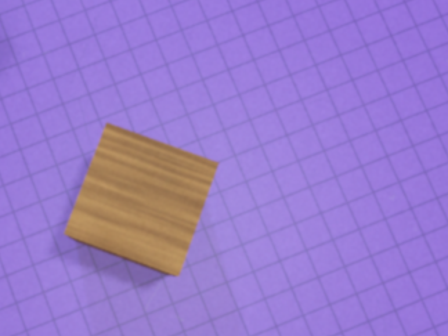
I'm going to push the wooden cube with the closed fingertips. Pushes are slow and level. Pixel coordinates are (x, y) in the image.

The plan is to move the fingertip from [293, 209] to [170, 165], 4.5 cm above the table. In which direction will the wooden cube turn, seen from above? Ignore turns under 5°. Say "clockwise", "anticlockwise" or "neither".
anticlockwise
